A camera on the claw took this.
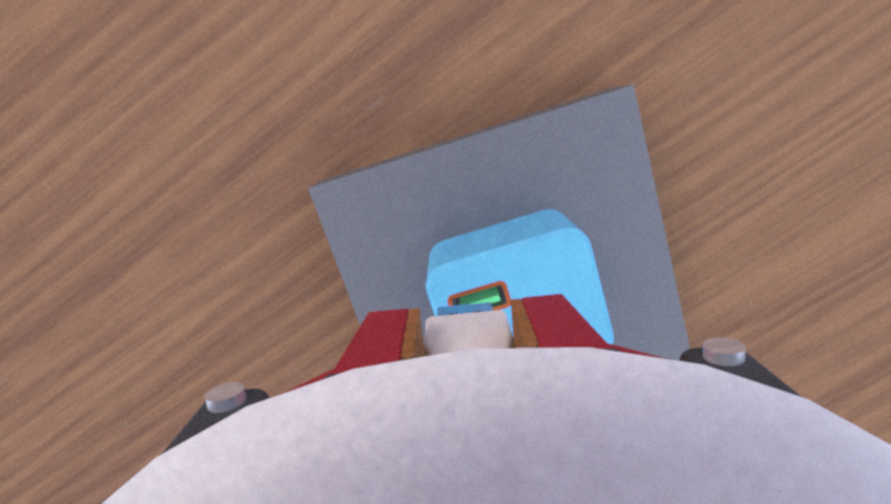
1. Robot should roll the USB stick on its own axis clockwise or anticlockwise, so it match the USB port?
anticlockwise

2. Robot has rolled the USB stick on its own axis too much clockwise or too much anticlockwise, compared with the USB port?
clockwise

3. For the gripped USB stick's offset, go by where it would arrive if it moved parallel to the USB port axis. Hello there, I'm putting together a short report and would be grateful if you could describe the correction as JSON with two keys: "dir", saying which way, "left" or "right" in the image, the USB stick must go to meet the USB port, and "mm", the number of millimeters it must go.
{"dir": "right", "mm": 3.6}

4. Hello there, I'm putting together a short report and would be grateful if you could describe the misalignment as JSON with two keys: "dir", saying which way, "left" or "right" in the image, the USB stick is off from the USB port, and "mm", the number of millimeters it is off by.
{"dir": "left", "mm": 3.6}
